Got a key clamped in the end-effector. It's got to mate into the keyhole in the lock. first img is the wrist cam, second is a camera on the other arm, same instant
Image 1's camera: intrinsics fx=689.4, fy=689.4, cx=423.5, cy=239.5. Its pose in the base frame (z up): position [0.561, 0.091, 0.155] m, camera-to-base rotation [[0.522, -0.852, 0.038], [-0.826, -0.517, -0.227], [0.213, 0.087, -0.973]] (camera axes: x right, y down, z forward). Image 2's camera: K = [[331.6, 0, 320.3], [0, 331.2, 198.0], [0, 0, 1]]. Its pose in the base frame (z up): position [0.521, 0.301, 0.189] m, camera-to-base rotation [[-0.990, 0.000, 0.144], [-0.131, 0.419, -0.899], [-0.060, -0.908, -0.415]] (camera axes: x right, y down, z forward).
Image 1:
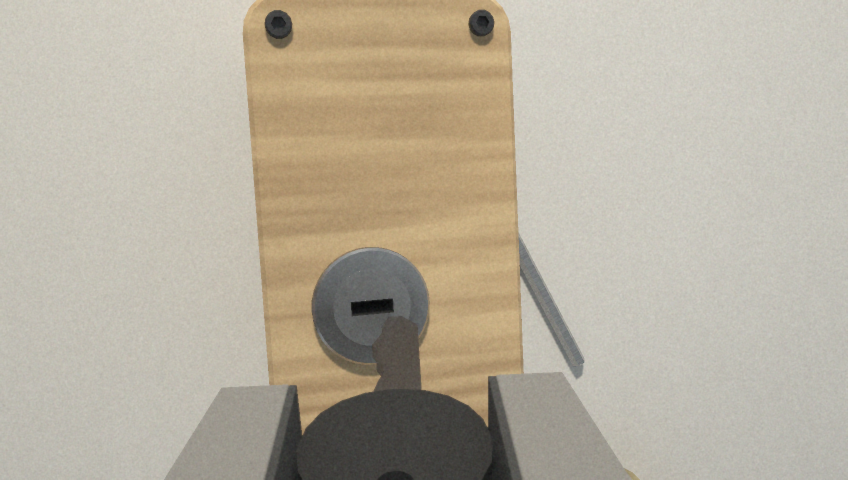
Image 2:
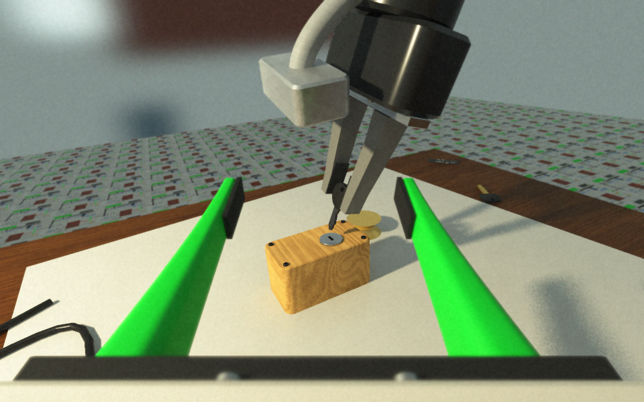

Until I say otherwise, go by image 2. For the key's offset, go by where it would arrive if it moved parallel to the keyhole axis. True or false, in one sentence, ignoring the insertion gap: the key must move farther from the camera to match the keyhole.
False, it must not move farther from the camera.
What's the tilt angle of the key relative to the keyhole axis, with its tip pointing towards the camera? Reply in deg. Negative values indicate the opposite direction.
-2
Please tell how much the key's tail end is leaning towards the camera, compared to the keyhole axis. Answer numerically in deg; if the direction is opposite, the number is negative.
2
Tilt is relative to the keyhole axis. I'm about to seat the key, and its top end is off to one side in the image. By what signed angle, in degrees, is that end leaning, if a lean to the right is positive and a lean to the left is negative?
19°
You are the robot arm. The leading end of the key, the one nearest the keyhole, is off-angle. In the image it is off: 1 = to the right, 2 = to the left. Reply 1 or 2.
2
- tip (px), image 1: [395, 322]
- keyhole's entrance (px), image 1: [372, 307]
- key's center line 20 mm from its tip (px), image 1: [395, 396]
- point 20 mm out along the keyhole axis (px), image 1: [393, 334]
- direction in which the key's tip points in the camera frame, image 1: [-0.04, -0.36, 0.93]
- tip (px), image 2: [330, 229]
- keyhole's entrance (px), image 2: [330, 238]
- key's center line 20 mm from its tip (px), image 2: [337, 208]
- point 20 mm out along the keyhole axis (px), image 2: [329, 216]
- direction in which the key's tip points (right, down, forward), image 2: [-0.26, 0.86, 0.43]
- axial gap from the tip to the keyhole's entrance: 0.0068 m
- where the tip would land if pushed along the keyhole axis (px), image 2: [330, 236]
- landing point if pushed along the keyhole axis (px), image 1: [388, 313]
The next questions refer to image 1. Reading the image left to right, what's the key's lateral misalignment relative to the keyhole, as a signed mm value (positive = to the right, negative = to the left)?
+2.6 mm
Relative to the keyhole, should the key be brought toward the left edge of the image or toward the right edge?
It should be brought toward the left edge.
